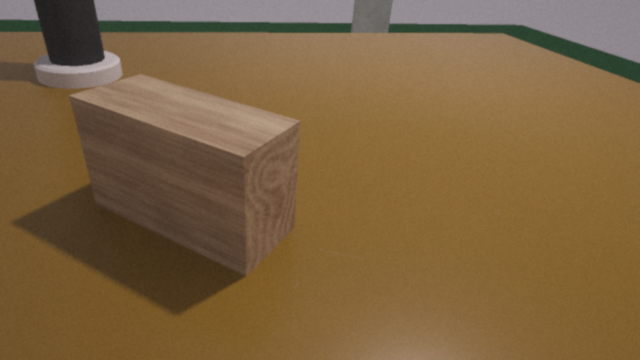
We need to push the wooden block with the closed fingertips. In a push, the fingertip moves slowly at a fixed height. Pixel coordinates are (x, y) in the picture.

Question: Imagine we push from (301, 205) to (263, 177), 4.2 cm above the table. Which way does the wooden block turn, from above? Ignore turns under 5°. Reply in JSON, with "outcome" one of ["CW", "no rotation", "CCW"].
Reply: {"outcome": "CCW"}
